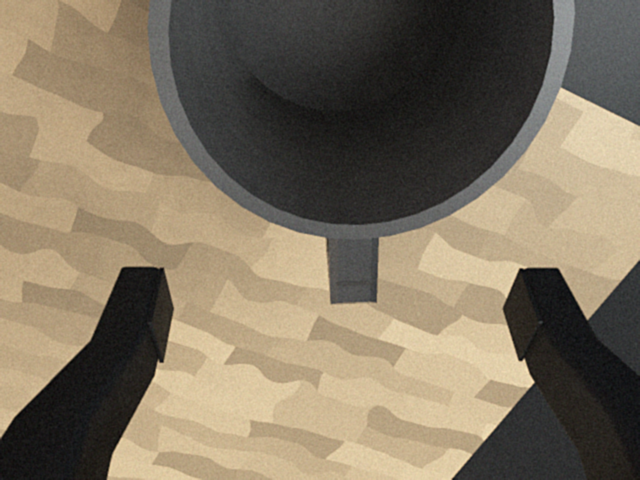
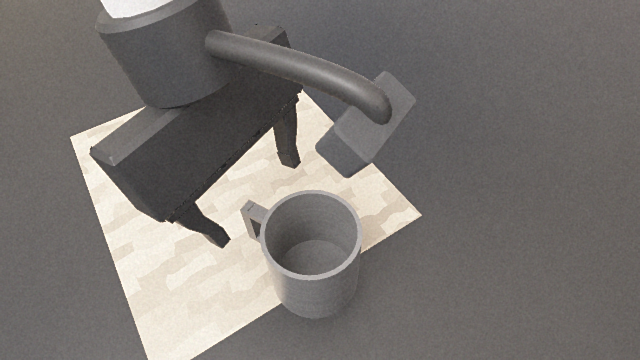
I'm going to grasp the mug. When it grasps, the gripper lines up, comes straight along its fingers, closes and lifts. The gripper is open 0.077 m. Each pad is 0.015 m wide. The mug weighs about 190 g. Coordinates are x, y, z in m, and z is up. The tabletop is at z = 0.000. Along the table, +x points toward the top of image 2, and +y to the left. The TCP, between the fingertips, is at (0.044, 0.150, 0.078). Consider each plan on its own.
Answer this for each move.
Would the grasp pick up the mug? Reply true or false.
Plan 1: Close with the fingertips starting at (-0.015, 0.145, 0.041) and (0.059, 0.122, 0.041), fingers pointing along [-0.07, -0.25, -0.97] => true
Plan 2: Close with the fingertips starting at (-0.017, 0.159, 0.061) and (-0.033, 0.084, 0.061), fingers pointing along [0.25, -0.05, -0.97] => false
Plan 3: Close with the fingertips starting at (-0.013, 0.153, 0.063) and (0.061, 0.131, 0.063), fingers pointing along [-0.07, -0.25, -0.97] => true
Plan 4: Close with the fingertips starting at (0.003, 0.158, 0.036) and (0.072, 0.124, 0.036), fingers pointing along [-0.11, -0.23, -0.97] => true
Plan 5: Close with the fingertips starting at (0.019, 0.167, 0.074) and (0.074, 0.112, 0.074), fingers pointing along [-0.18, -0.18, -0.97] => false
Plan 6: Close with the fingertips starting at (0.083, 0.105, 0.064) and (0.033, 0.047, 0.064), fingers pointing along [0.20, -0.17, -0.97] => false
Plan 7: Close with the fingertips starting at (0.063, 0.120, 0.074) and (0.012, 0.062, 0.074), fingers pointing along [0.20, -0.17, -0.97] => false
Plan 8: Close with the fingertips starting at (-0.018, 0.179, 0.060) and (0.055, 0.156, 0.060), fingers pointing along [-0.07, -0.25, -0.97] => true
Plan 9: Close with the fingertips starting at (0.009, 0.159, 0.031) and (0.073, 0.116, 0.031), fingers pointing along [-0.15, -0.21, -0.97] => true
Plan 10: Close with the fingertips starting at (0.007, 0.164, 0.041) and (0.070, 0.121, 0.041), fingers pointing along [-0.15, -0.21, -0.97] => true
